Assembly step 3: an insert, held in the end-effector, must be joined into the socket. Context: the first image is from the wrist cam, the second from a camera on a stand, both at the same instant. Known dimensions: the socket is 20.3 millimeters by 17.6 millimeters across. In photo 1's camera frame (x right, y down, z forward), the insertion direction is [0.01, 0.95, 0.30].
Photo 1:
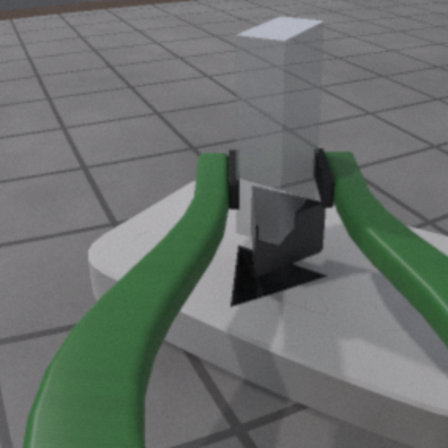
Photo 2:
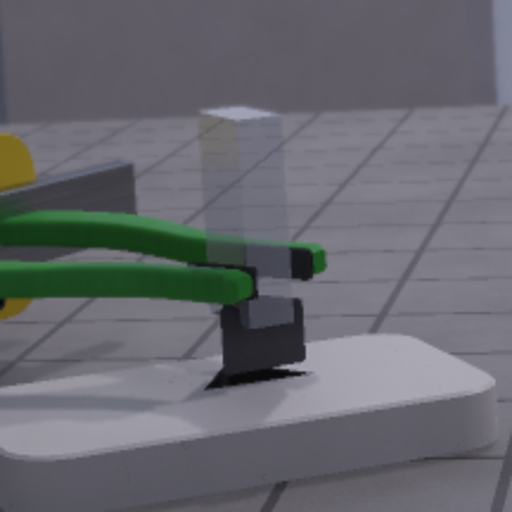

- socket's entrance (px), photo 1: [265, 274]
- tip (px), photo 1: [276, 254]
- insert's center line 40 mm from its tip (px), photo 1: [281, 62]
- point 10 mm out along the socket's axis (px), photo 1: [267, 232]
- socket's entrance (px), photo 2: [248, 374]
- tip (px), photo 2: [254, 364]
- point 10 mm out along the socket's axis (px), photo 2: [245, 321]
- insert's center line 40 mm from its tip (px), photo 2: [240, 147]
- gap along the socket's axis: 2.8 mm
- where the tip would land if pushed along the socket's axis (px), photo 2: [255, 379]
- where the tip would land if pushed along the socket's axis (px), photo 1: [275, 265]
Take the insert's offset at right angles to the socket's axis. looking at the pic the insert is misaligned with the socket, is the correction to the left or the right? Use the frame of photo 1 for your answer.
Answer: to the left
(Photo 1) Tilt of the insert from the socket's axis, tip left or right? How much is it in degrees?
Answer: 0 degrees
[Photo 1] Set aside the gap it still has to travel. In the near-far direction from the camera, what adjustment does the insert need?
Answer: Move it nearer the camera.
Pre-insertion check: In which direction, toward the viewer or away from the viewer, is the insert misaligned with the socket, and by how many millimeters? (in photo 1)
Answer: Away from the viewer, 3.3 mm
